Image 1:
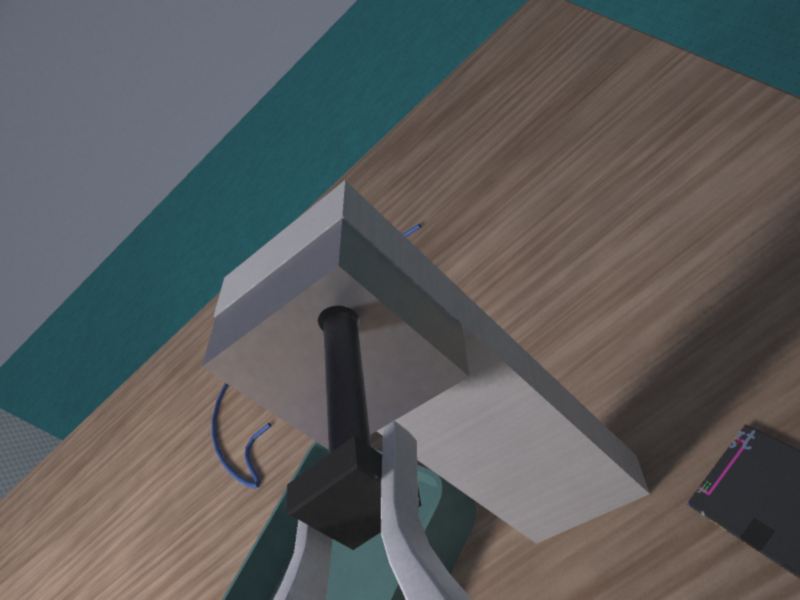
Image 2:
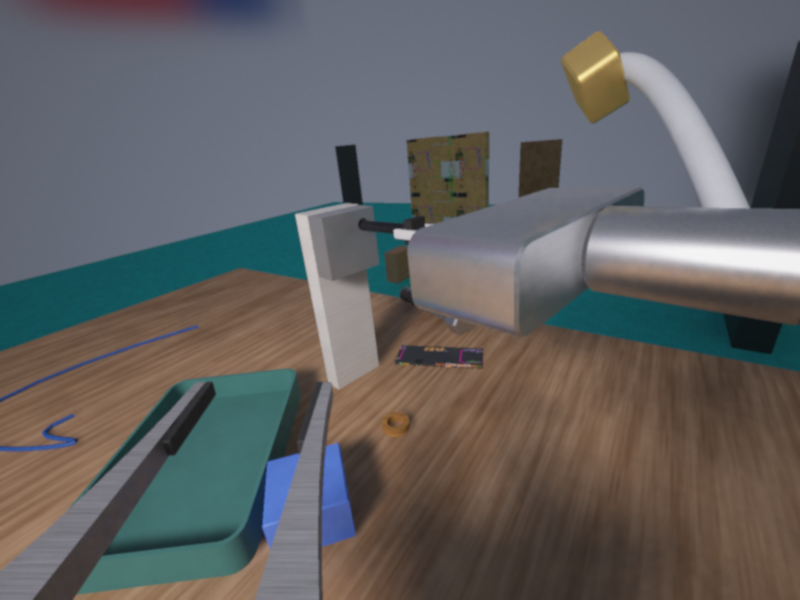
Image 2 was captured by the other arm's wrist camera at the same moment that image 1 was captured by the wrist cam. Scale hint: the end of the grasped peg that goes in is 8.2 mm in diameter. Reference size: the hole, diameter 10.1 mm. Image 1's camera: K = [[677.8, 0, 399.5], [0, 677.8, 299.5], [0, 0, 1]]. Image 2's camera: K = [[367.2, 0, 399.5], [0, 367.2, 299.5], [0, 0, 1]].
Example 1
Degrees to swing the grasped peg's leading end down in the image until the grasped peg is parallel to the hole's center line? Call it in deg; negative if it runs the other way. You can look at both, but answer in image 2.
-2

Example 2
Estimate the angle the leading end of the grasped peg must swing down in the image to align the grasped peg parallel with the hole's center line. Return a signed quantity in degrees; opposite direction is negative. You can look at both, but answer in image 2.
-2

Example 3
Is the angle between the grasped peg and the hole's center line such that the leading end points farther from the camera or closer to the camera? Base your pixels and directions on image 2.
Closer

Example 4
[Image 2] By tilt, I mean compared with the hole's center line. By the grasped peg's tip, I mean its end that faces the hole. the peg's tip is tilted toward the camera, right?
yes

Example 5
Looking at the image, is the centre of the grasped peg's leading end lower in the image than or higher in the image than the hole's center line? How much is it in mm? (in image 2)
Lower, 0.8 mm

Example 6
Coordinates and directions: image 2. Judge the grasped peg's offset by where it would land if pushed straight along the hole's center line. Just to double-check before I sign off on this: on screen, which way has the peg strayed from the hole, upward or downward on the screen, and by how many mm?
Downward, 0.8 mm

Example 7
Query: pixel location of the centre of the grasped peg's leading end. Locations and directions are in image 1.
(340, 325)

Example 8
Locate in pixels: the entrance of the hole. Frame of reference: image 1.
(338, 321)

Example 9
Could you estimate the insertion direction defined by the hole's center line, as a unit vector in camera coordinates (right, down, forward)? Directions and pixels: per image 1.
[-0.02, -0.64, 0.77]

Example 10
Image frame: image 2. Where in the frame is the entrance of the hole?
(363, 224)

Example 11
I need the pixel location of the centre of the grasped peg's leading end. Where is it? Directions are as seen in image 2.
(363, 225)

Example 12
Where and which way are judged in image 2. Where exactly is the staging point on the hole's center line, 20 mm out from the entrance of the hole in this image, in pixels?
(379, 226)

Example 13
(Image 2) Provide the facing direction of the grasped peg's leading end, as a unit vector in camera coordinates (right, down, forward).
[-0.78, -0.19, 0.60]

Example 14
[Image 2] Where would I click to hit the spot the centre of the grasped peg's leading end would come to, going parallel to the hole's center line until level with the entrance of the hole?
(363, 225)

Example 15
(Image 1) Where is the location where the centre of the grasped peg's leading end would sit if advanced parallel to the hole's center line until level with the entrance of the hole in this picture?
(340, 323)

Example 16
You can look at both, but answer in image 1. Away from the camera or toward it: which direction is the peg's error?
Away from the camera.
